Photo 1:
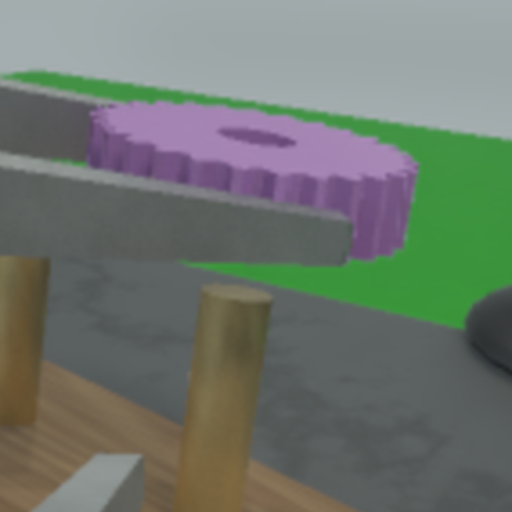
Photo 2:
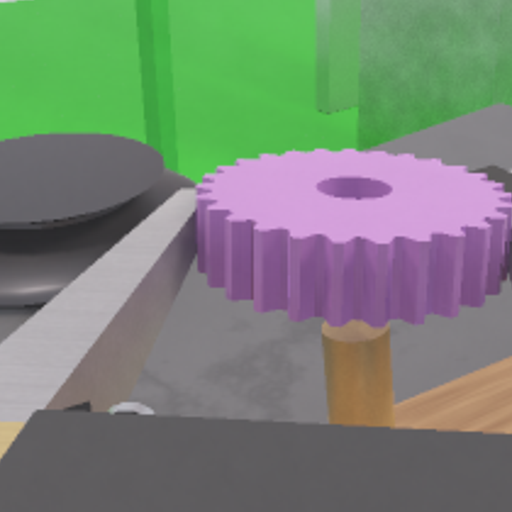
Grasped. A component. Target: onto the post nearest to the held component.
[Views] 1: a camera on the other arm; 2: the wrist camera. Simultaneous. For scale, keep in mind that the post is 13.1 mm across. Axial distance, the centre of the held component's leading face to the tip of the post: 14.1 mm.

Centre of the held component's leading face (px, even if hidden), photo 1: (245, 214)
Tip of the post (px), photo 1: (237, 292)
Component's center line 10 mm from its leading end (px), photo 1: (253, 159)
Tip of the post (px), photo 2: (355, 326)
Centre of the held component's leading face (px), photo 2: (351, 258)
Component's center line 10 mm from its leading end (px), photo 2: (353, 207)
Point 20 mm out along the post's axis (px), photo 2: (348, 227)
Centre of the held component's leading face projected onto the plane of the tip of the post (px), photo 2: (356, 327)
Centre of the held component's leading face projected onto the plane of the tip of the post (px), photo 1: (235, 292)

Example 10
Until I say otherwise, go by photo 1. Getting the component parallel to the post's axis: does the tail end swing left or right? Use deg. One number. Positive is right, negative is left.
0

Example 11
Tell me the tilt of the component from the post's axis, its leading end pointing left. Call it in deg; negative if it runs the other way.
0
